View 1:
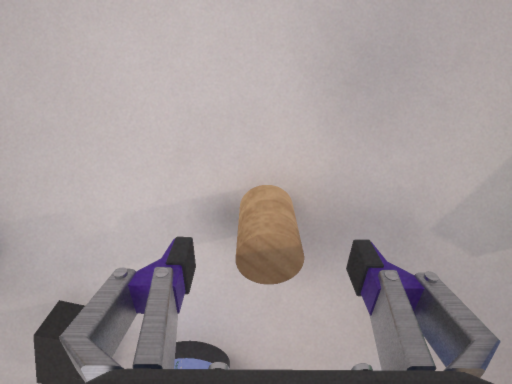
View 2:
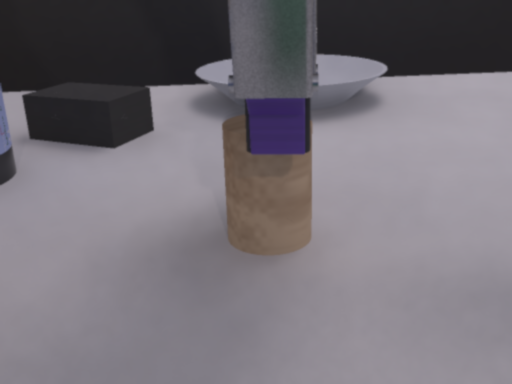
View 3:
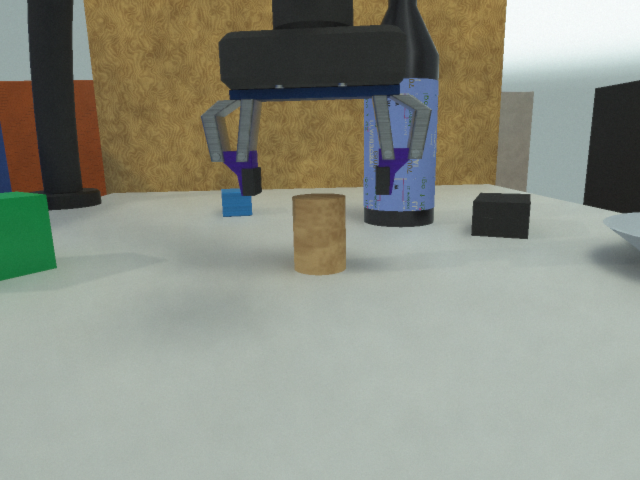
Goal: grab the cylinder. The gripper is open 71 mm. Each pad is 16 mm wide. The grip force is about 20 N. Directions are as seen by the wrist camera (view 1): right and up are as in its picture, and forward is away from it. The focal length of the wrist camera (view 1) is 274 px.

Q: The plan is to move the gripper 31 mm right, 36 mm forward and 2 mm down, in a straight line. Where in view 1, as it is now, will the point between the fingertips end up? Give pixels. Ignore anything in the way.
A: (321, 243)

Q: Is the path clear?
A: No.

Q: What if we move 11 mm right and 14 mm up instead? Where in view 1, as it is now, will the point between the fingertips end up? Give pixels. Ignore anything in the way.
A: (295, 221)
